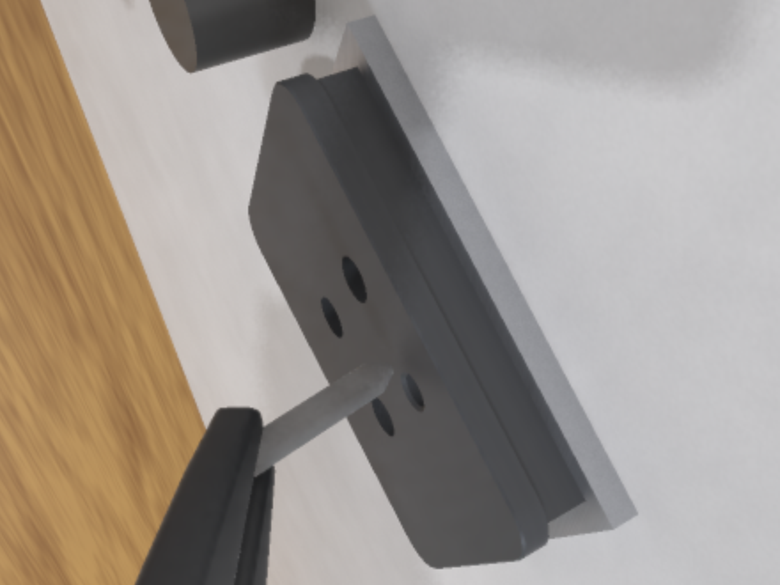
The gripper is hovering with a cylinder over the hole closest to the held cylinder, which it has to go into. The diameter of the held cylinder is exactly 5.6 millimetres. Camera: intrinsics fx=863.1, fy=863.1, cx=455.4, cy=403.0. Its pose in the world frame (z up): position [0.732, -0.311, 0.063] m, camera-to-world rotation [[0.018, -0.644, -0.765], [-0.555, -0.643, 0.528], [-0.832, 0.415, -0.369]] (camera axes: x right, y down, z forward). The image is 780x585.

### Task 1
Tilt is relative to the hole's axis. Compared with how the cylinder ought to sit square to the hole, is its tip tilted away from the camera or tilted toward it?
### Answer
Away from the camera

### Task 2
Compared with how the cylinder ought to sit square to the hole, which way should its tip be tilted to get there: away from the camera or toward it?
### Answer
Toward it

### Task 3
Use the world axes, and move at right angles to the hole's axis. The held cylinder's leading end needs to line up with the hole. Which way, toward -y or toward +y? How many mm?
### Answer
4 mm -y

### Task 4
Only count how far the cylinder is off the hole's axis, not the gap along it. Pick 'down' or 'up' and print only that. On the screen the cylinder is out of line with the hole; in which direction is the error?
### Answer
up

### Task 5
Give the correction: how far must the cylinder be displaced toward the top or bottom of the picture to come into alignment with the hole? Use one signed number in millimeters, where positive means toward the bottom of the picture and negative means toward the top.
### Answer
+5 mm

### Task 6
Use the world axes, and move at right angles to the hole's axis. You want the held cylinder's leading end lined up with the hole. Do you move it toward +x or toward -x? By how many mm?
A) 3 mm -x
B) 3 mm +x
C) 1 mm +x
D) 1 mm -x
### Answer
A

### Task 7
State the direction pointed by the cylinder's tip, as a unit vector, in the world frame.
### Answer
[0.01, 0.15, -0.99]

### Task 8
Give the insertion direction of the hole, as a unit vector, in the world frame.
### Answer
[0.00, 0.00, -1.00]

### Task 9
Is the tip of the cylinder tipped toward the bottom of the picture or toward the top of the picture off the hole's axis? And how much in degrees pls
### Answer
7 deg up

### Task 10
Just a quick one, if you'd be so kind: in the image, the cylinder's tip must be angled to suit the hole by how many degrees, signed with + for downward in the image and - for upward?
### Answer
+7°
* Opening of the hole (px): (412, 392)
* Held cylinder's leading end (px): (389, 367)
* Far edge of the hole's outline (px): (406, 394)
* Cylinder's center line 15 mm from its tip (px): (313, 416)
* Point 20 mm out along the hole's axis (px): (300, 446)
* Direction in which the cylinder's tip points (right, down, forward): [0.74, -0.51, 0.44]
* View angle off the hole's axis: 71 deg
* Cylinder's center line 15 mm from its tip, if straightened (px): (305, 406)
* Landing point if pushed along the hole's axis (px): (397, 364)
